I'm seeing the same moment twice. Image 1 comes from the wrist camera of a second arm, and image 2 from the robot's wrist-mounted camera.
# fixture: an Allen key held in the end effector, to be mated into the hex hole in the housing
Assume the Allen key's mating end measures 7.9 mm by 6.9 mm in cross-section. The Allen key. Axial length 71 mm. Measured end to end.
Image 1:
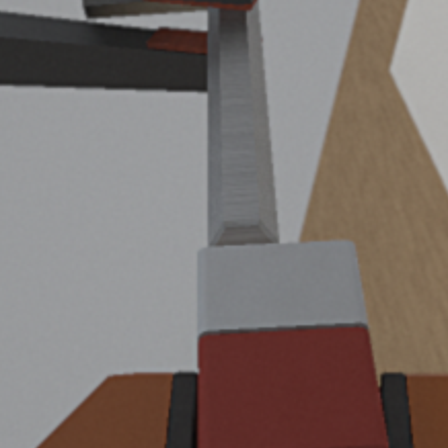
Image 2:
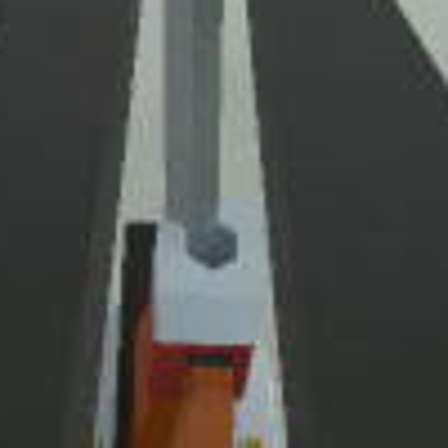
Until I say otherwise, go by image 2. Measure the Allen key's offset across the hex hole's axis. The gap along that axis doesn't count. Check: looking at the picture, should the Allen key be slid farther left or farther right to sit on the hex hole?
Farther right
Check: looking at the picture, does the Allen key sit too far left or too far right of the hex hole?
Too far left
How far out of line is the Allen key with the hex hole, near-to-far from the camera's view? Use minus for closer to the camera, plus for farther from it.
-3.6 mm
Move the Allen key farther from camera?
Yes
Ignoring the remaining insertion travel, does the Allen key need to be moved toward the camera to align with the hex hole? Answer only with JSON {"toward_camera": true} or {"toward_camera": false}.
{"toward_camera": false}
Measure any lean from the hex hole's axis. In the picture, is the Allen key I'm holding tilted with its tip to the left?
No
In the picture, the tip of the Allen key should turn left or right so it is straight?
left
